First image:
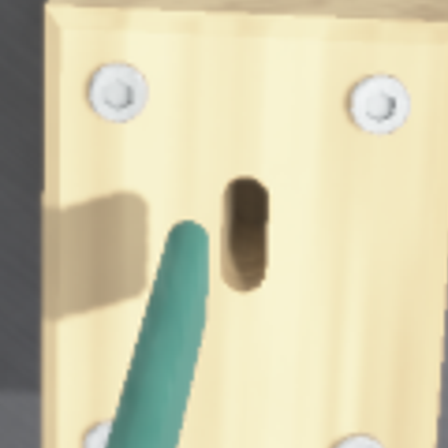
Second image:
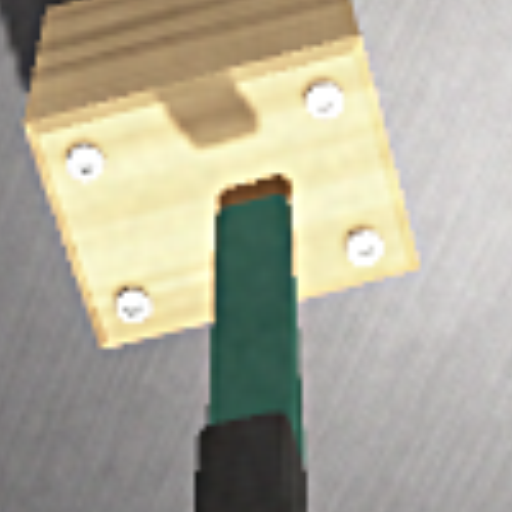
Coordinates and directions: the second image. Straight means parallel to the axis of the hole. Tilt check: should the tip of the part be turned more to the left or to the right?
left

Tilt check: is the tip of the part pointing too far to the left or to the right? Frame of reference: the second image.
right

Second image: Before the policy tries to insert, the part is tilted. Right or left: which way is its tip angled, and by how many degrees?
Right, 2 degrees

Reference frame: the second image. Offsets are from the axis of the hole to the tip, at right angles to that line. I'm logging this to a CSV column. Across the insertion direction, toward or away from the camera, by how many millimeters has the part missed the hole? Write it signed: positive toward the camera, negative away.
3.1

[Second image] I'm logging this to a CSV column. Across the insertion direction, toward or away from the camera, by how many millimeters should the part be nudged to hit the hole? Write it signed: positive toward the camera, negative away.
-3.1

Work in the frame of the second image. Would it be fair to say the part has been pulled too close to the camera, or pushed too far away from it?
pulled
